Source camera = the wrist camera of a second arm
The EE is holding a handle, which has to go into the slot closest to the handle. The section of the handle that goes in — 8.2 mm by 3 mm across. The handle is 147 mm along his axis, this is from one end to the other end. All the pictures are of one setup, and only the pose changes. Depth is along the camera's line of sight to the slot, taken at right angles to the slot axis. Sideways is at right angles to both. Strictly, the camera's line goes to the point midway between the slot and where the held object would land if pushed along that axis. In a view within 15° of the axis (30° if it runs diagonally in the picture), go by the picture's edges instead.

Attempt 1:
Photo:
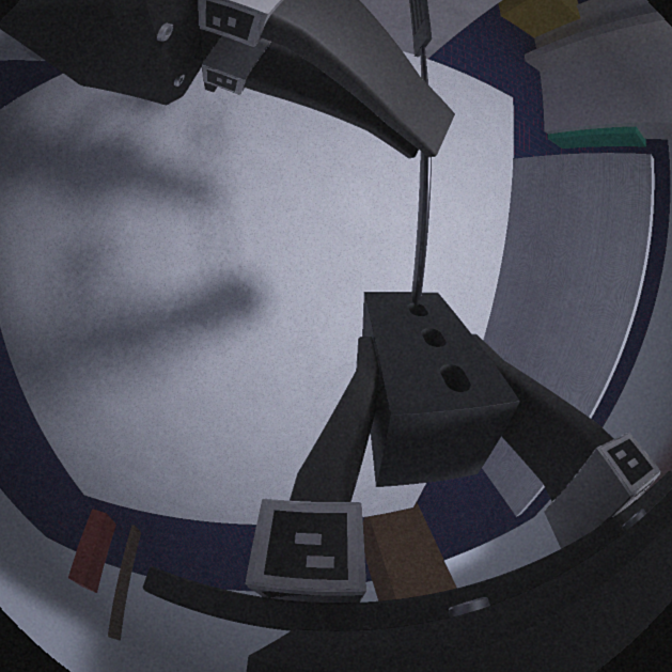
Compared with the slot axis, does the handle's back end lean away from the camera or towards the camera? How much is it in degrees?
0°
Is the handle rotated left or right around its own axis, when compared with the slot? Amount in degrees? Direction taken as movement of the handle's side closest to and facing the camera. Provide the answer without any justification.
0°
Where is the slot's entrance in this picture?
(417,309)
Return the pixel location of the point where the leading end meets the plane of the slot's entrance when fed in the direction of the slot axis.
(414,309)
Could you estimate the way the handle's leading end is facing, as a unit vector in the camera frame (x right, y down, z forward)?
[0.01, 0.89, 0.45]

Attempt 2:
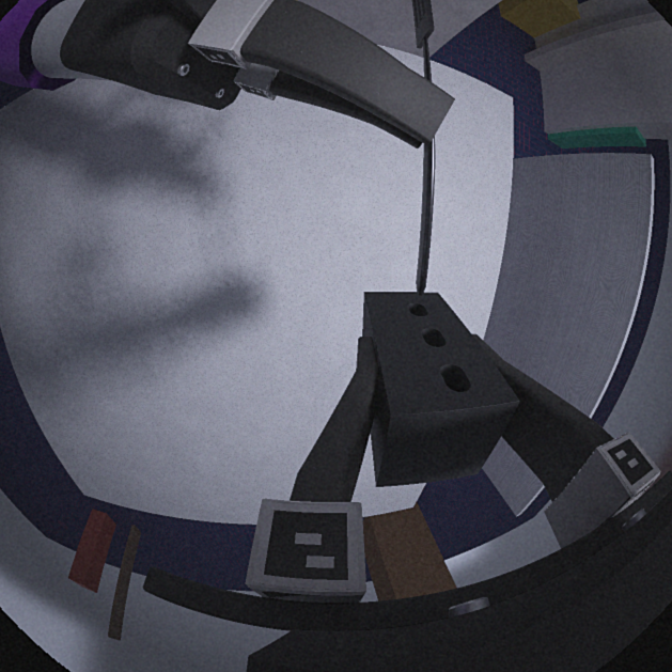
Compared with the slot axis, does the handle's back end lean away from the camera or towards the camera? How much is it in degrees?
0°
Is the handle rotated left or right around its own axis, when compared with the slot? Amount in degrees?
0°
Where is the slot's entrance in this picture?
(417,309)
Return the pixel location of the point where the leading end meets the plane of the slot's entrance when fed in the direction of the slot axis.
(417,309)
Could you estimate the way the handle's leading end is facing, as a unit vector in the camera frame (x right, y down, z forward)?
[0.01, 0.89, 0.45]

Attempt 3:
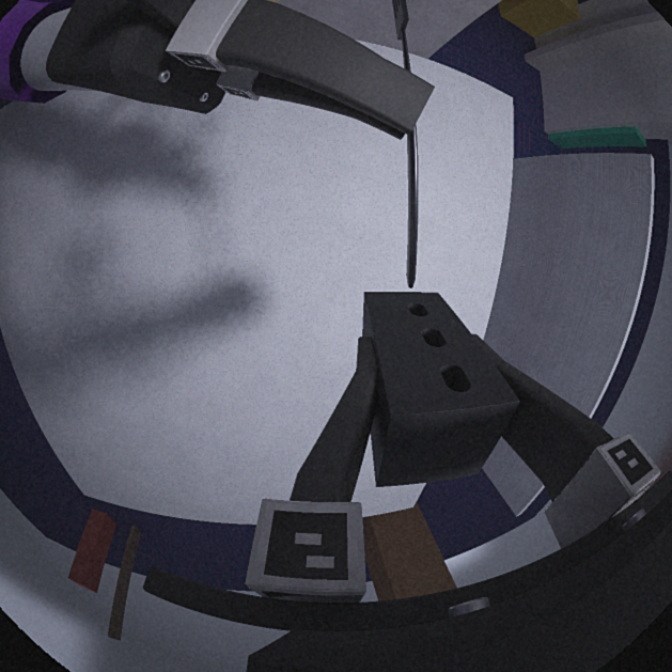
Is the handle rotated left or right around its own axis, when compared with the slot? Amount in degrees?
left, 4°
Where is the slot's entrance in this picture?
(417,309)
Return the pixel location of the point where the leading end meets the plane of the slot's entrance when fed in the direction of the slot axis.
(407,309)
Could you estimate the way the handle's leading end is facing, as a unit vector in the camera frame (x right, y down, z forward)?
[0.05, 0.89, 0.45]

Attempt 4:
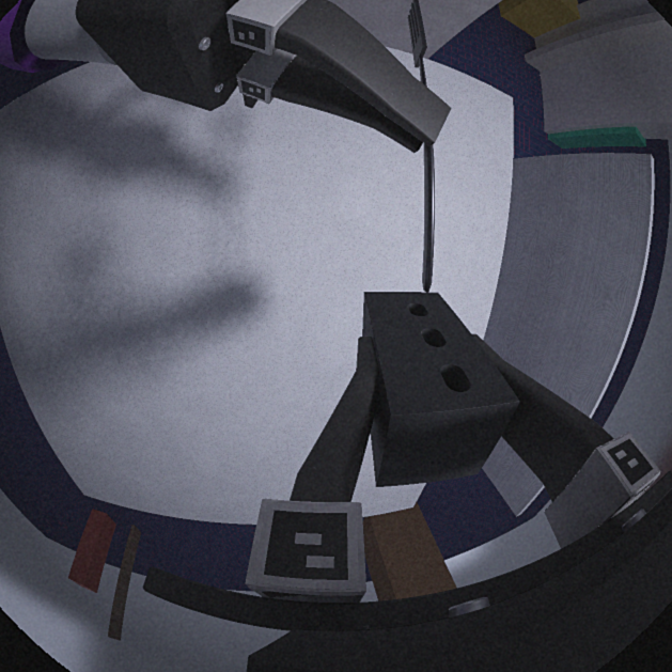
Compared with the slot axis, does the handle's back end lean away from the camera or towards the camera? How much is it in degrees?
away, 9°
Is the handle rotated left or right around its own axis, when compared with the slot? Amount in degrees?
left, 3°
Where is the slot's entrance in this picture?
(417,309)
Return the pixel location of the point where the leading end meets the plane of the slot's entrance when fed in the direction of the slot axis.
(423,309)
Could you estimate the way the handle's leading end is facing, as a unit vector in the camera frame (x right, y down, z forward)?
[0.01, 0.96, 0.29]

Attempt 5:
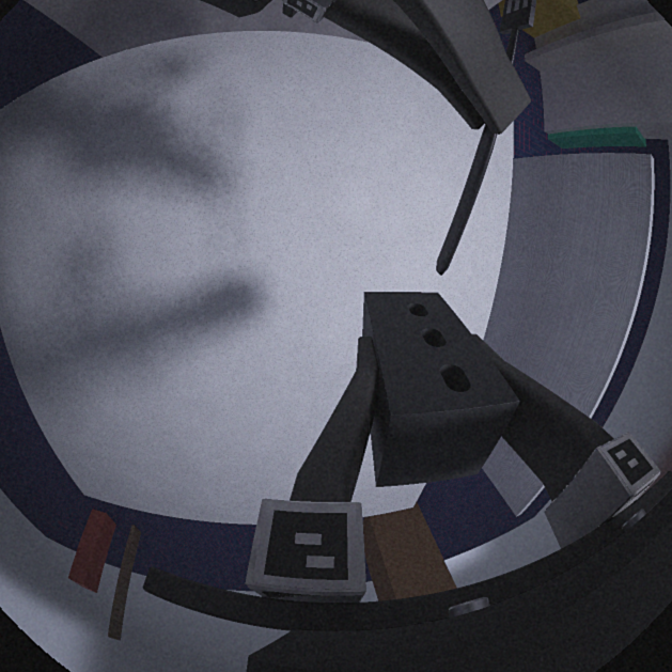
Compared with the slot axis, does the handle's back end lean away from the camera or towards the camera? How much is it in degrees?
towards, 6°
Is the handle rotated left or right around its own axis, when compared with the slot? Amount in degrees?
right, 6°
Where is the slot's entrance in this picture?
(417,309)
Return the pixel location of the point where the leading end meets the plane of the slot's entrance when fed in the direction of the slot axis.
(433,309)
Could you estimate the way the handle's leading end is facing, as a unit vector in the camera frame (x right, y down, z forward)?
[-0.20, 0.78, 0.59]

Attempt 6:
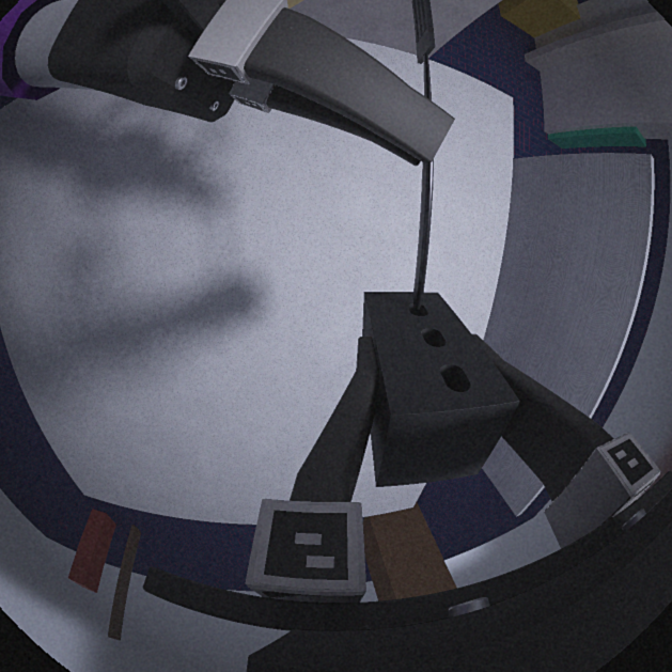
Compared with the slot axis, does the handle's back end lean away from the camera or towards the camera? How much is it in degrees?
0°
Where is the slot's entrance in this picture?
(417,309)
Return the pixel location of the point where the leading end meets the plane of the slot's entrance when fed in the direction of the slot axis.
(416,307)
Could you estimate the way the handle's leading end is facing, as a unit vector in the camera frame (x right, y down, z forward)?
[0.01, 0.89, 0.45]

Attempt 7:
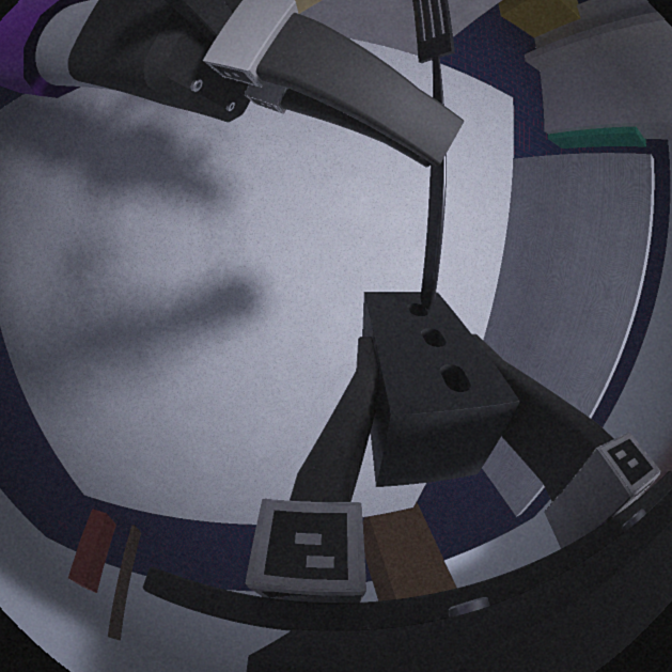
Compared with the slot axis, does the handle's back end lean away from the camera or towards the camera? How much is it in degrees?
0°
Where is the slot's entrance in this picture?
(417,309)
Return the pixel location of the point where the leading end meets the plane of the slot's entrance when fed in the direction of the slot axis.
(426,307)
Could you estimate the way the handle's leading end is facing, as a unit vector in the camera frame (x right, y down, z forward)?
[0.01, 0.89, 0.45]

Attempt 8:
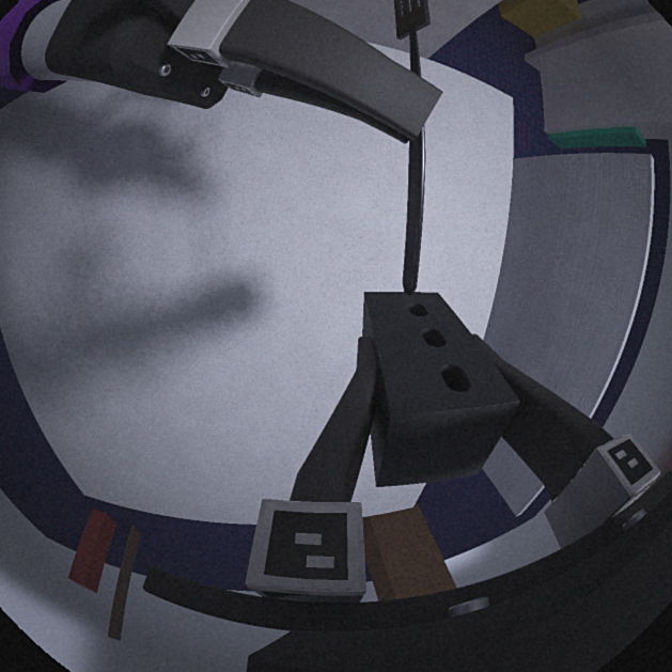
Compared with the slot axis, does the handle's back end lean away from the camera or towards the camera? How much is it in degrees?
0°
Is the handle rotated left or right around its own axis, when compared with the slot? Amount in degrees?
right, 24°
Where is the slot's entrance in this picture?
(417,309)
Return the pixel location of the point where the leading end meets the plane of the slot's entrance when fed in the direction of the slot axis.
(406,312)
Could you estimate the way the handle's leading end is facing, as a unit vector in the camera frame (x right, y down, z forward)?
[0.01, 0.89, 0.46]
